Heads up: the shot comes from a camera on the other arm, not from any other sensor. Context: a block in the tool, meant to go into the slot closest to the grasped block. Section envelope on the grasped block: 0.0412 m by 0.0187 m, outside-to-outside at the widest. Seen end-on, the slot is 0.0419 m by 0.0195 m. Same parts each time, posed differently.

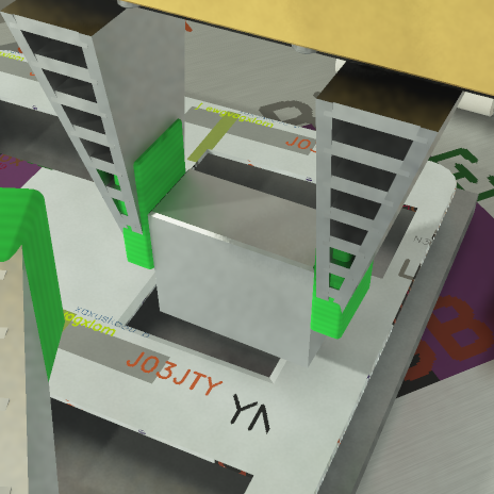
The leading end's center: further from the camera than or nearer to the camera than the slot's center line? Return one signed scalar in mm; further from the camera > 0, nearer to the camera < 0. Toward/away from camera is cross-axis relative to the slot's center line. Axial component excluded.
-4.3
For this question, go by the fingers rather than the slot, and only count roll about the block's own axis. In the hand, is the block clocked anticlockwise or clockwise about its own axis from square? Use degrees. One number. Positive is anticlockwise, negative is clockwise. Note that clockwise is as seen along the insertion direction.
0
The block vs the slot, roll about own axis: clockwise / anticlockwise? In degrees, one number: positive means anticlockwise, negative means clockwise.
-2
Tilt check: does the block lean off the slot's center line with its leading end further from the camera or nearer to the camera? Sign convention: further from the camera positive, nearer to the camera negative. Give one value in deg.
0
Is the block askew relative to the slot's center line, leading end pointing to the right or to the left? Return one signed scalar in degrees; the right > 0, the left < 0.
0
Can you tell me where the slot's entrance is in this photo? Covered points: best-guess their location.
(211, 322)

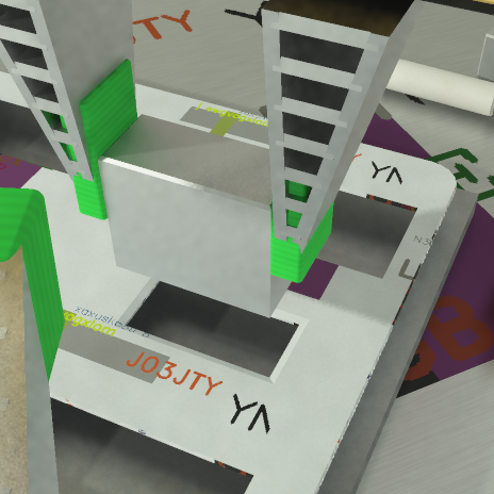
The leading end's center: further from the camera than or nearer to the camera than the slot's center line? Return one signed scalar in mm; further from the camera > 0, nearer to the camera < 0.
0.0
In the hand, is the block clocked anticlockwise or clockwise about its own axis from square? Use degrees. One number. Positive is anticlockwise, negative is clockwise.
0
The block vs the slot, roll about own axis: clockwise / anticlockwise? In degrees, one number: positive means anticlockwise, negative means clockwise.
0
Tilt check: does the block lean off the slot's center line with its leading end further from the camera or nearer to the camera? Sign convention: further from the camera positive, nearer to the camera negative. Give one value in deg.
0
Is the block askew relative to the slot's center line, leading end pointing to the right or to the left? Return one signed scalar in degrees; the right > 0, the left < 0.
0
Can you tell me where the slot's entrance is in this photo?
(211, 322)

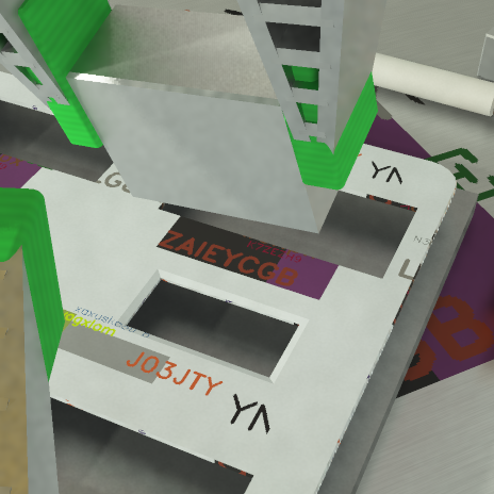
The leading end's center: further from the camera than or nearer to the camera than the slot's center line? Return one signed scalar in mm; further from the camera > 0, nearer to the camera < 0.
-14.5
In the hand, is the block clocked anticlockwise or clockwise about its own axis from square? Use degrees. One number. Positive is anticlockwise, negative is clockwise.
0
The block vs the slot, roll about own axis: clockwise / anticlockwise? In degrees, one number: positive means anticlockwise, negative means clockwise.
0
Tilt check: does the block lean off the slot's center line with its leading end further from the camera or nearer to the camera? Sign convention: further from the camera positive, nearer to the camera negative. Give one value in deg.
9
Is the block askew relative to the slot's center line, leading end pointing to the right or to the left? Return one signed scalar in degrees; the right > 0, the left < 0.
14
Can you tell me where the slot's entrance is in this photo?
(211, 322)

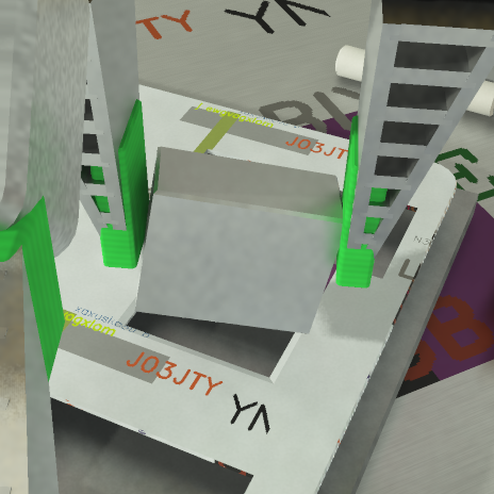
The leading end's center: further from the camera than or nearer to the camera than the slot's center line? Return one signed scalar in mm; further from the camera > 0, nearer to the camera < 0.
-7.9
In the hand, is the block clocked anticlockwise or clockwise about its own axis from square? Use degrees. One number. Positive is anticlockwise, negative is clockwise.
7
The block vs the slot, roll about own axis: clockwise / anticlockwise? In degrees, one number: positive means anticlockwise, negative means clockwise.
27
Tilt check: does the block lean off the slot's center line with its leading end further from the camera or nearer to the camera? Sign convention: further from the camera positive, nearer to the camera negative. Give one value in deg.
-6
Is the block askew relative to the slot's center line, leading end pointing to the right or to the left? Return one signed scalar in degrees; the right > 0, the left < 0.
-13
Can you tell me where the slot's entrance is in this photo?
(211, 322)

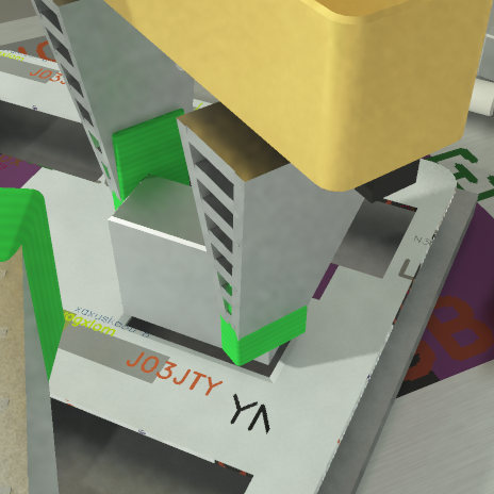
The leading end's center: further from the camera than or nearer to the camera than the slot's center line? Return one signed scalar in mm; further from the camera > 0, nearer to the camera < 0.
-0.2
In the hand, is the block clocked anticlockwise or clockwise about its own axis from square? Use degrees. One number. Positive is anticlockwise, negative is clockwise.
31
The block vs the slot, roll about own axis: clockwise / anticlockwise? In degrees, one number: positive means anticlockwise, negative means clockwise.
0
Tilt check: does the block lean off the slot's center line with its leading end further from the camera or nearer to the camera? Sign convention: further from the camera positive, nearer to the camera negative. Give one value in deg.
0
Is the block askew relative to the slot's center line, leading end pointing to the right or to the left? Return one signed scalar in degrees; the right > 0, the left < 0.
0
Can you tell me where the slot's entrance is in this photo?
(211, 322)
